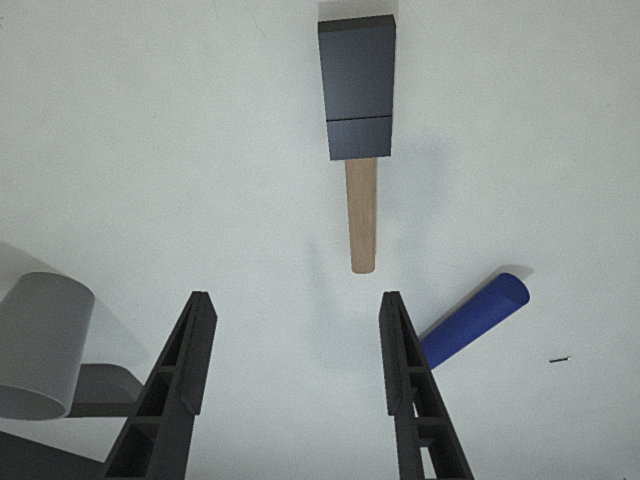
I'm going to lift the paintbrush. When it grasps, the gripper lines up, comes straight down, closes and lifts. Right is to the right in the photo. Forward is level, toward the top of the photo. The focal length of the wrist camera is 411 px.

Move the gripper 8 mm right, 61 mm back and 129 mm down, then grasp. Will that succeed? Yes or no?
No

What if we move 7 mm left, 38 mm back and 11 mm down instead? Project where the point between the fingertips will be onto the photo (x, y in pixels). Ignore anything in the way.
[284, 330]
